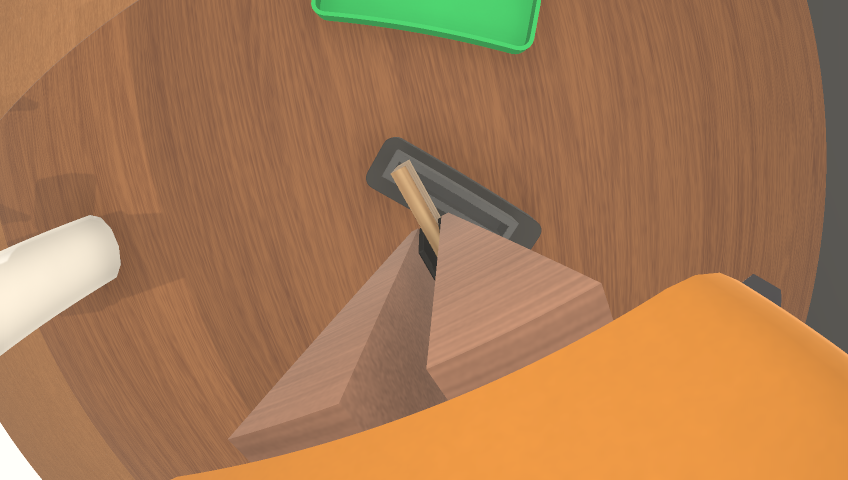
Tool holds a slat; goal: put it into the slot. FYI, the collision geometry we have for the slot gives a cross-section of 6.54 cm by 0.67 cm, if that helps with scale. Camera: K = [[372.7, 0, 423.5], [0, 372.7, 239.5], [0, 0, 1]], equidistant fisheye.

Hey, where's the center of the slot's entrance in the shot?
(452, 200)
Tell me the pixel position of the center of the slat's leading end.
(435, 221)
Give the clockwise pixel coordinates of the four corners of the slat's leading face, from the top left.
(397, 165), (409, 159), (470, 272), (459, 278)
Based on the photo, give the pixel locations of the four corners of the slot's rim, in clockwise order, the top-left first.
(399, 161), (508, 226), (501, 237), (392, 173)
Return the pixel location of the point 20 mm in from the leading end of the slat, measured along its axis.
(437, 231)
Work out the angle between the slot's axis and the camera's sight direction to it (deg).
11
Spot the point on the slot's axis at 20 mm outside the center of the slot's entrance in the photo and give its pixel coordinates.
(455, 208)
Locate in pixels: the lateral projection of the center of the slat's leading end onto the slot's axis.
(453, 203)
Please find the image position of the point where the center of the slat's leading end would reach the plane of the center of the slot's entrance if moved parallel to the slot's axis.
(435, 217)
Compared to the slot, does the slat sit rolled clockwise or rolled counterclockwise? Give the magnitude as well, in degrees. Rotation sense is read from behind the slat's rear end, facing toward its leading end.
31 deg clockwise
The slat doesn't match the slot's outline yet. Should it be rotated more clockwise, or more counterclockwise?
It should be rotated more counterclockwise.
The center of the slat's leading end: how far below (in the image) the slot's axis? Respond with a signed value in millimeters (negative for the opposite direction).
9
